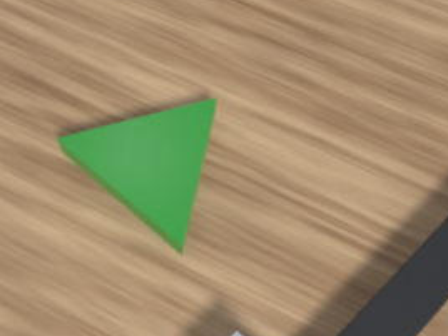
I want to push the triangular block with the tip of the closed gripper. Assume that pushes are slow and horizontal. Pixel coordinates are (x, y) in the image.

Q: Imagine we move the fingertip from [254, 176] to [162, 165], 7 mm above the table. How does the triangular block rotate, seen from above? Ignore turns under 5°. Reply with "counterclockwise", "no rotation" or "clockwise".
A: no rotation
